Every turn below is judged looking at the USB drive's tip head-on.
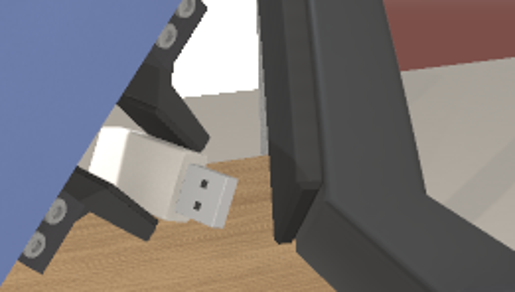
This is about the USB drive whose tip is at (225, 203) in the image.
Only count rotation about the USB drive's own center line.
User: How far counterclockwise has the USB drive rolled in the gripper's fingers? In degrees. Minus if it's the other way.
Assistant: 20.1
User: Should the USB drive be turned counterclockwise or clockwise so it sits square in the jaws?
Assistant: Clockwise
